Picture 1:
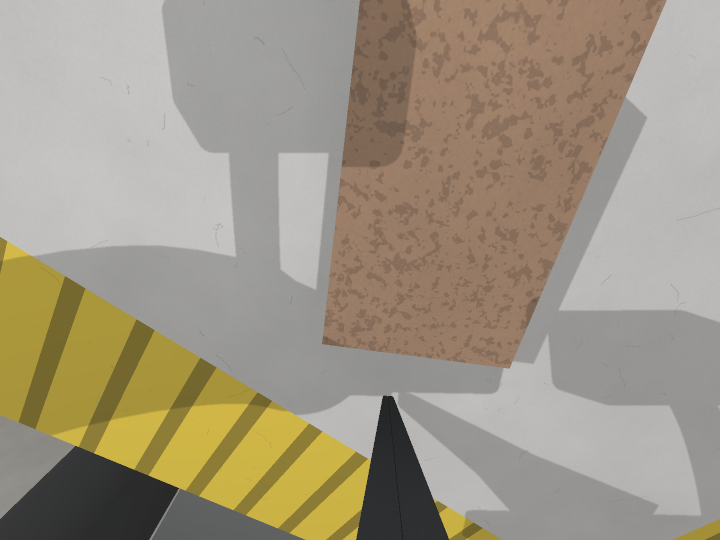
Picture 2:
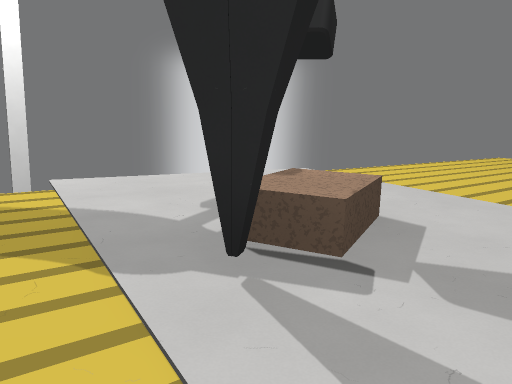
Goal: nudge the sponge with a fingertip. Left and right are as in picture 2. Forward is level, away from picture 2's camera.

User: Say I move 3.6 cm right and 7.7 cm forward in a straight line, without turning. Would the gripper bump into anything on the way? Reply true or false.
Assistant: true
